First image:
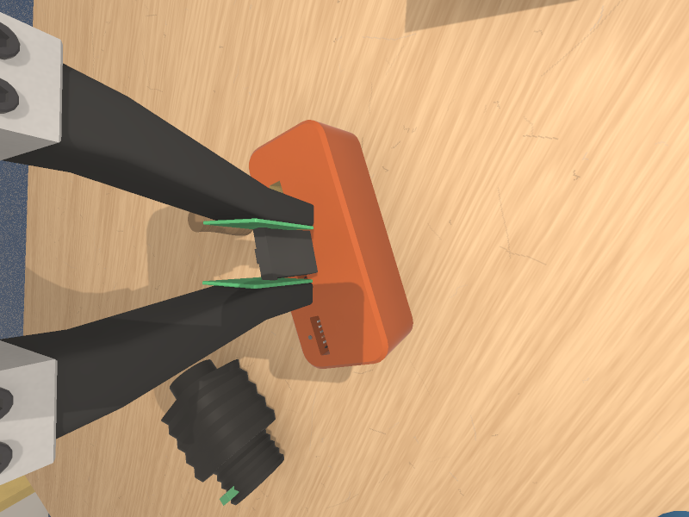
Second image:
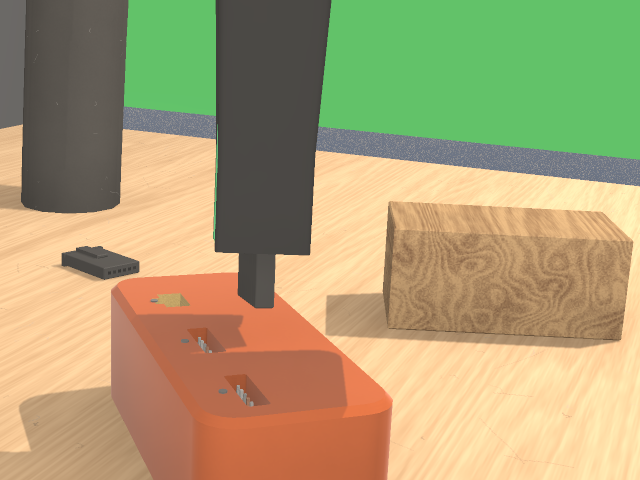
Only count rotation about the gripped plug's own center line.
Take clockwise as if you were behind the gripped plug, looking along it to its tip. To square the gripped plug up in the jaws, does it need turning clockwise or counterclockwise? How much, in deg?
clockwise, 13°

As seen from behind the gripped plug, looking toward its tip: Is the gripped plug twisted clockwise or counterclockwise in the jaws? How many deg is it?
counterclockwise, 13°
